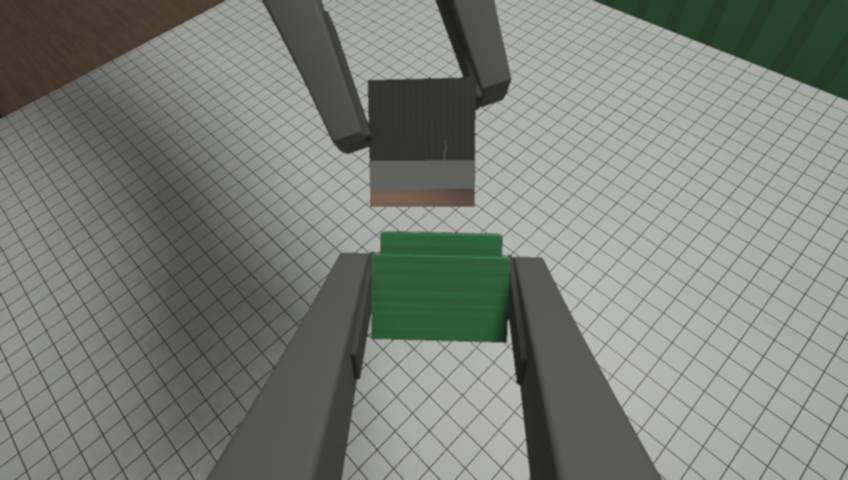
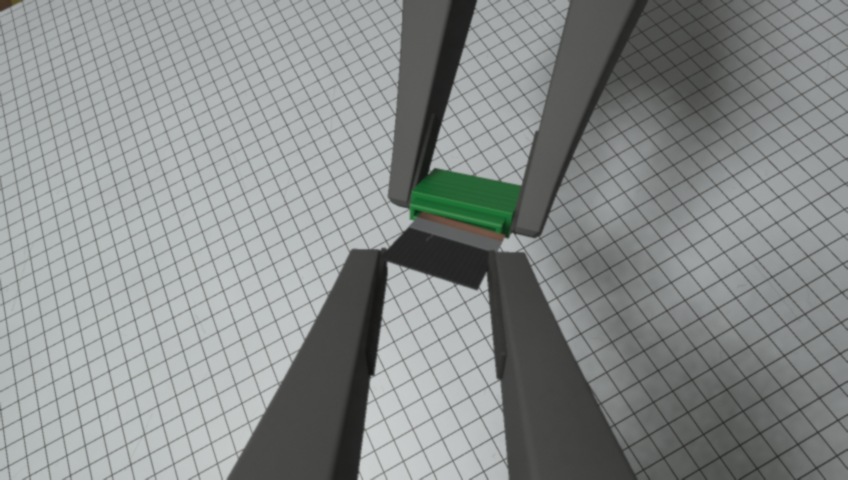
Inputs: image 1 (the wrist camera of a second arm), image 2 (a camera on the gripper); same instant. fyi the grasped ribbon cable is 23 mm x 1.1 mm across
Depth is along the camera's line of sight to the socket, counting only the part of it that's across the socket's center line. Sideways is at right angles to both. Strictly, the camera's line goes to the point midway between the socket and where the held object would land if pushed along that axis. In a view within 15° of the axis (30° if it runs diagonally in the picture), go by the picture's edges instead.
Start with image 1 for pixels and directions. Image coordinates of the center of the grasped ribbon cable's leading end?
(422, 206)

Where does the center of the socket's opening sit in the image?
(441, 232)

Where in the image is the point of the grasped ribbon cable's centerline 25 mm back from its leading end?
(421, 89)

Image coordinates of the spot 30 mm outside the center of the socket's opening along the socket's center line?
(444, 98)

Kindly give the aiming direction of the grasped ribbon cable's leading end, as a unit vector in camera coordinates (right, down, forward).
[0.01, 0.99, 0.15]

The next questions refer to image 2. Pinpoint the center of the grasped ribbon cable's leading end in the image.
(462, 224)

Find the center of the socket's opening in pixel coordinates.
(453, 222)

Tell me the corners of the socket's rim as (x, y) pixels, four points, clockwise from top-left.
(413, 209), (495, 229), (494, 236), (413, 216)

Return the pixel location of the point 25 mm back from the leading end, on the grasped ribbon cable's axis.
(430, 268)

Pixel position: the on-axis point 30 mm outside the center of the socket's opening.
(410, 282)

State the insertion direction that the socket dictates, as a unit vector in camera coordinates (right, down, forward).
[0.38, -0.49, 0.79]

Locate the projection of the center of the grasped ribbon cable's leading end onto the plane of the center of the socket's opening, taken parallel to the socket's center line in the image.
(469, 215)

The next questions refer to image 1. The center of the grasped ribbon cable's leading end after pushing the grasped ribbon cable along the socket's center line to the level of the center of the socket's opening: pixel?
(421, 232)

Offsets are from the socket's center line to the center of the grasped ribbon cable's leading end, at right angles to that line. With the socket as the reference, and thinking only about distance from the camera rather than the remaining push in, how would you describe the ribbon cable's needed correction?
Further from the camera

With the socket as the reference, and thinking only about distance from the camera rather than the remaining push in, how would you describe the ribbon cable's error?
Closer to the camera than the target

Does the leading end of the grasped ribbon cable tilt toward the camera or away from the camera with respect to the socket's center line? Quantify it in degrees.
away, 5°

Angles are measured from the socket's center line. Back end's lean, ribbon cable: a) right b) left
b

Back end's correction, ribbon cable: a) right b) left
a

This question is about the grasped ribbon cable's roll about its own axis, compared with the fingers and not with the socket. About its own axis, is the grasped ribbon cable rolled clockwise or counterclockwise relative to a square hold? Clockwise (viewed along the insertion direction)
clockwise

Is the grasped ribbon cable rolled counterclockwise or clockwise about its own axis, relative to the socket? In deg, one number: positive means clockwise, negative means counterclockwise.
+4

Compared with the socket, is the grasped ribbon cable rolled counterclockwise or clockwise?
clockwise

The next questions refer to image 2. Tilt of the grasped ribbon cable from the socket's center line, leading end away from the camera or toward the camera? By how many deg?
away, 5°

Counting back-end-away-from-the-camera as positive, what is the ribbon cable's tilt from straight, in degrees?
-5 degrees
